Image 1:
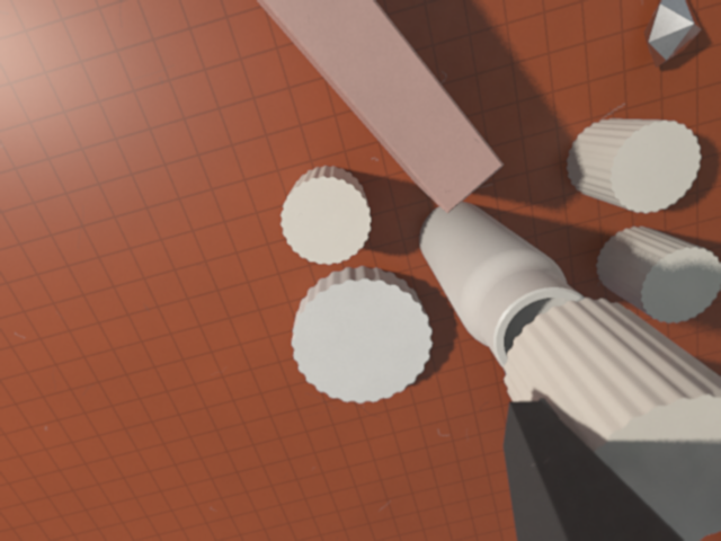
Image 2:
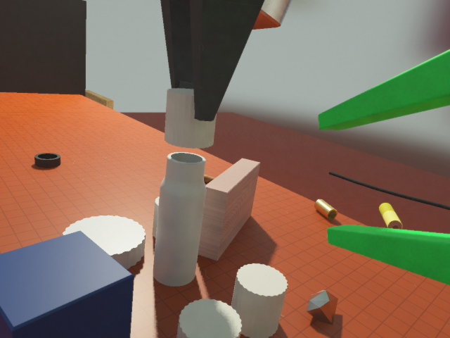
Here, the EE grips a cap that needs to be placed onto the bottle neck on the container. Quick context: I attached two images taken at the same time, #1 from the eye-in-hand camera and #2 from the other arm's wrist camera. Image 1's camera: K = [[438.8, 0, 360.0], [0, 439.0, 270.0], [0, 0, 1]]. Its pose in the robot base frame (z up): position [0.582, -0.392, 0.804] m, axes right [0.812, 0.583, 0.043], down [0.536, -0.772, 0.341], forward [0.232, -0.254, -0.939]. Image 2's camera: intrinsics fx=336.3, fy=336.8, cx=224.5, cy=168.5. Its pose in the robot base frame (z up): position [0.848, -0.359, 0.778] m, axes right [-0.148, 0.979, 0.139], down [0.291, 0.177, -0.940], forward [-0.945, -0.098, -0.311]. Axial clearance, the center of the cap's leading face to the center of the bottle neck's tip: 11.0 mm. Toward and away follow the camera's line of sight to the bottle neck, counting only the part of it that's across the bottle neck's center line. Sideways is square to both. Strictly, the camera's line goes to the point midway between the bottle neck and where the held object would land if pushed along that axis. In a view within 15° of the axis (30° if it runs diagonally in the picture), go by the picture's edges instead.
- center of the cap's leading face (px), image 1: [575, 363]
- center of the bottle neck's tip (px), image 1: [546, 337]
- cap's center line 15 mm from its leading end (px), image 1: [617, 411]
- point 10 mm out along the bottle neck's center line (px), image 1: [567, 359]
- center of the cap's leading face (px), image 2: [189, 141]
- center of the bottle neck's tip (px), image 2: [186, 157]
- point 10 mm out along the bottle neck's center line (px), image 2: [188, 142]
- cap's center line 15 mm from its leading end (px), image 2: [190, 117]
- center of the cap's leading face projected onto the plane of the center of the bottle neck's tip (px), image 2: [187, 158]
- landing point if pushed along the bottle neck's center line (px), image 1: [551, 337]

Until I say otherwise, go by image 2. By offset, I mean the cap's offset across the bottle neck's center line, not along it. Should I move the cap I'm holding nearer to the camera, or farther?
I should move it farther.

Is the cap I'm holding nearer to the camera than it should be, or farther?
It's nearer than it should be.

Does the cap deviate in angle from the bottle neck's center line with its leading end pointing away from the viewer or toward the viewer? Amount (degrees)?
away, 1.2°

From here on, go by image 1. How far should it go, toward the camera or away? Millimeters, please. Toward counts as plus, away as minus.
+1 mm

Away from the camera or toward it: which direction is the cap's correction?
Toward the camera.
